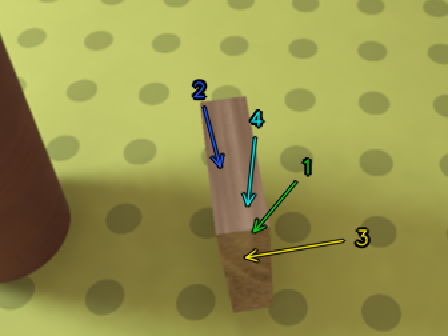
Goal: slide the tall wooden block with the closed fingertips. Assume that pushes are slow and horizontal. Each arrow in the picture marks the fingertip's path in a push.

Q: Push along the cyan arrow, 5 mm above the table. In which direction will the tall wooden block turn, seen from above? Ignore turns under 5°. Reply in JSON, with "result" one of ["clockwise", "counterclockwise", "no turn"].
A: {"result": "no turn"}
